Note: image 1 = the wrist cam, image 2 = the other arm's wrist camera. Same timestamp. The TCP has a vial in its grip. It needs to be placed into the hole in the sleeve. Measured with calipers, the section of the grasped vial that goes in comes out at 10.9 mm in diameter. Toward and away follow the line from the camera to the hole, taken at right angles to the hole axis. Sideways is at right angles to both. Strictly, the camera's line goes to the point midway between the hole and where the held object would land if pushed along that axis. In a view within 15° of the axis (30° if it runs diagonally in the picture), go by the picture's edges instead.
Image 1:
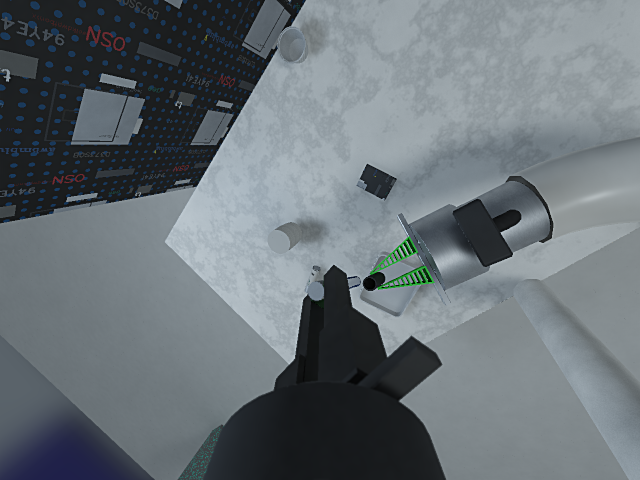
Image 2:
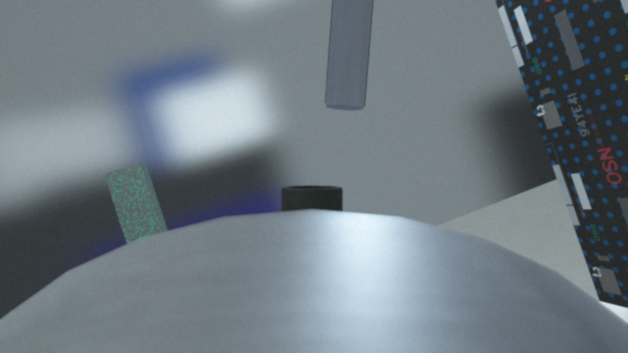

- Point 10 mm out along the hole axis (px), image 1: (367, 285)
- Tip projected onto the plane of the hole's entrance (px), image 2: (344, 185)
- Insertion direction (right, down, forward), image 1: [0.42, -0.04, 0.91]
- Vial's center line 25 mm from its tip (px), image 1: (346, 283)
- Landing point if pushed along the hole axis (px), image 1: (362, 278)
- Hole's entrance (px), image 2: (311, 187)
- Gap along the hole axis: 20.9 mm
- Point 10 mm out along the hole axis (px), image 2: (311, 148)
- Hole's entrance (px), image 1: (369, 283)
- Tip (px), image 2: (344, 107)
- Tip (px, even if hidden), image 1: (356, 281)
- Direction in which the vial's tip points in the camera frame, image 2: [-0.07, 1.00, 0.05]

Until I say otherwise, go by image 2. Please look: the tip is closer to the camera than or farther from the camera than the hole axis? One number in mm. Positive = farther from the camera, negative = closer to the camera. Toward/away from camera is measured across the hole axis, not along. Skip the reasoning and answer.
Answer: 5.3

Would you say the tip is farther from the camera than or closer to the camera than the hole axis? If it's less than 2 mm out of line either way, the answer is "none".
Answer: Farther

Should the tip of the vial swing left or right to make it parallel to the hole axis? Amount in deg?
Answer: 4° right

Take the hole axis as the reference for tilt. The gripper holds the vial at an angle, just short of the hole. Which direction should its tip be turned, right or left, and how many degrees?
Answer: Right, 4 degrees
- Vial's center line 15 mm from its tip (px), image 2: (348, 51)
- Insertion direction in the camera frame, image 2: [0.00, 1.00, 0.04]
